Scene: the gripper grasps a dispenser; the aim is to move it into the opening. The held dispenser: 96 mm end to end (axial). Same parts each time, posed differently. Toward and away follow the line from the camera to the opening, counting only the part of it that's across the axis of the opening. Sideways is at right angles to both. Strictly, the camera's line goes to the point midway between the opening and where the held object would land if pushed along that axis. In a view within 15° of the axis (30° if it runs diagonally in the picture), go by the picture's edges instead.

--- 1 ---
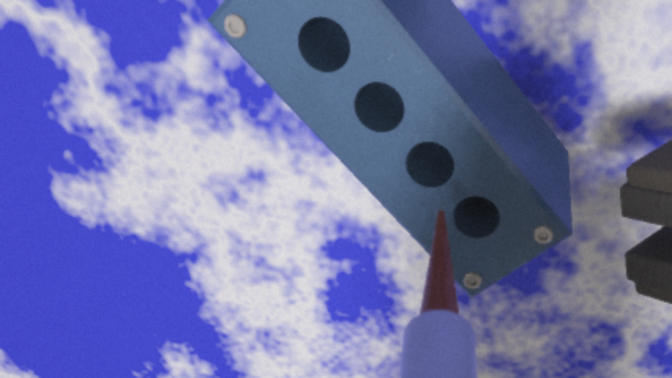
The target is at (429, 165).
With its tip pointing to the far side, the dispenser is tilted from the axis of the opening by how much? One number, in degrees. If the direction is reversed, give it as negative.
0
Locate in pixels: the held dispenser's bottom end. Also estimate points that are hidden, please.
(441, 213)

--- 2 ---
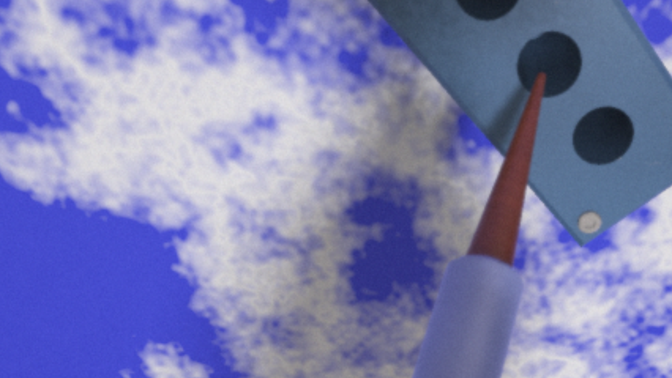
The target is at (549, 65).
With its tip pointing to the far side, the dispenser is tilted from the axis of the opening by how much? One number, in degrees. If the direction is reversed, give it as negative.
-20
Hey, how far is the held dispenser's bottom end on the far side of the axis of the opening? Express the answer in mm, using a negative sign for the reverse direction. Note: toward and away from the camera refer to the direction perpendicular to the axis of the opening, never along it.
-1.2
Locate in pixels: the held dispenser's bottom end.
(541, 76)

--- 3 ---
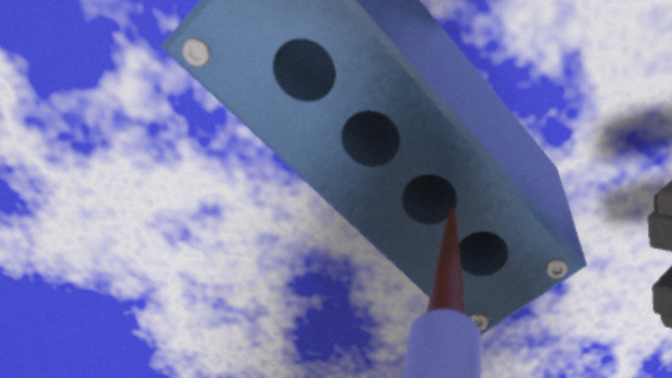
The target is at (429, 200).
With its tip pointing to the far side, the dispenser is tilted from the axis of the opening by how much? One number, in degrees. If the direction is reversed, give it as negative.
-2
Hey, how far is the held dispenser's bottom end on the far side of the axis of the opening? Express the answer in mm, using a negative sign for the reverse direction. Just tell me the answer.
+2.0
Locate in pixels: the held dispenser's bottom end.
(452, 212)

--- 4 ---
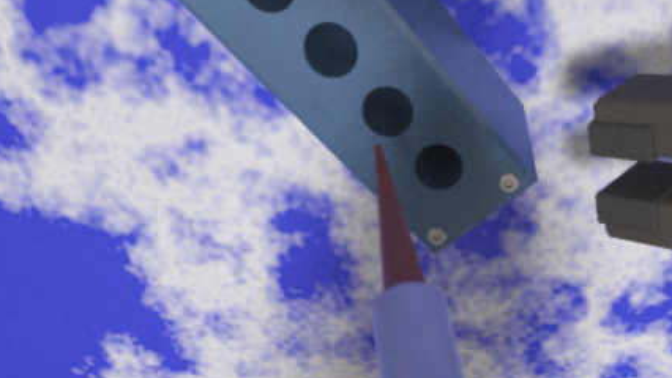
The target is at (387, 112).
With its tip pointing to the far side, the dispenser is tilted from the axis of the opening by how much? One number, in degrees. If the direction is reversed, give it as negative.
-11
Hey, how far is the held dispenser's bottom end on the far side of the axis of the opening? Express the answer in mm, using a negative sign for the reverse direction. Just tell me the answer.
-3.0
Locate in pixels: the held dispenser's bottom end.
(377, 147)

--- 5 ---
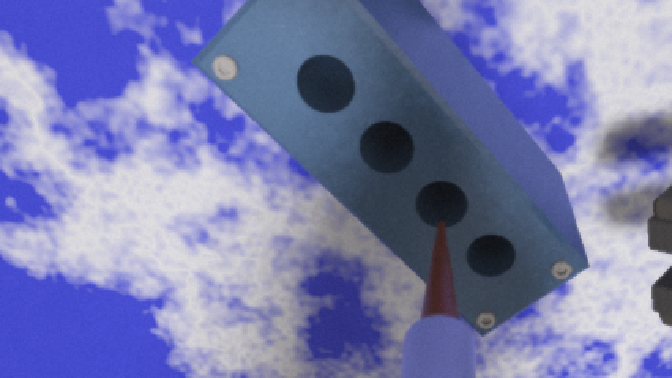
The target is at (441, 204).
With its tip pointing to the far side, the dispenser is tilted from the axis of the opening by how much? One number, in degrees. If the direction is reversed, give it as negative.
0
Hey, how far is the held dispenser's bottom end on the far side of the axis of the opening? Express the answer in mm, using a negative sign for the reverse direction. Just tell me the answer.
0.0
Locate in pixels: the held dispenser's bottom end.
(441, 224)

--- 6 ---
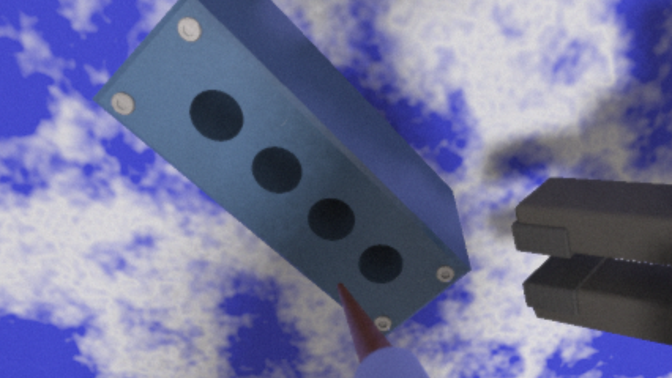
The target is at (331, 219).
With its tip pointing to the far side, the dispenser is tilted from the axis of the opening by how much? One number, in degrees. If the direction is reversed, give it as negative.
+10
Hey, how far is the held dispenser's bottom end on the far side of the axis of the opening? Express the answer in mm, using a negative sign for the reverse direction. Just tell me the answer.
+2.0
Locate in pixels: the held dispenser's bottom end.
(340, 286)

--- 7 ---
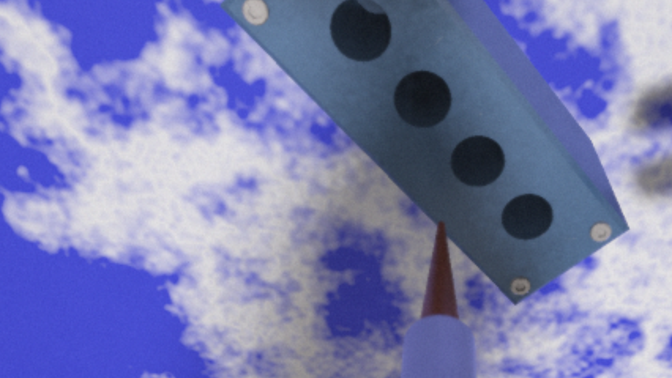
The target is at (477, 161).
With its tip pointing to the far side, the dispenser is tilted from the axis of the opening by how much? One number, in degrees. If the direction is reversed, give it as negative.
0
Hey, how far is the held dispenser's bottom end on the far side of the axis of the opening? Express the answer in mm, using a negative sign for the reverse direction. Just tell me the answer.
+10.8
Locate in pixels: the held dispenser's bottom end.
(441, 224)

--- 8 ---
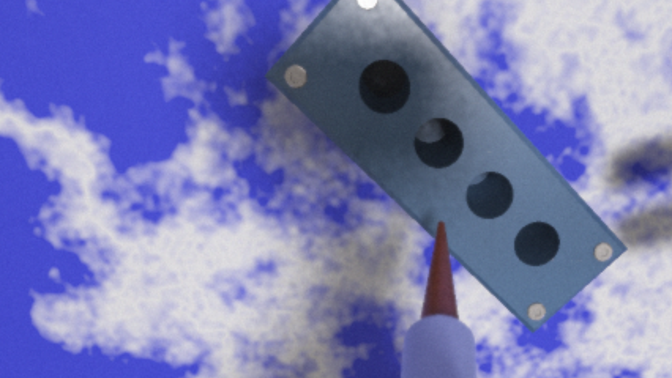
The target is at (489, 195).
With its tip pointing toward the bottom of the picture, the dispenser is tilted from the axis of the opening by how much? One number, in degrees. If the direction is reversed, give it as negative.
-13
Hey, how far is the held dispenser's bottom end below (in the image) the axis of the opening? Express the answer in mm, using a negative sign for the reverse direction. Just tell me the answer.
+0.9
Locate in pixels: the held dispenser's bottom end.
(441, 224)
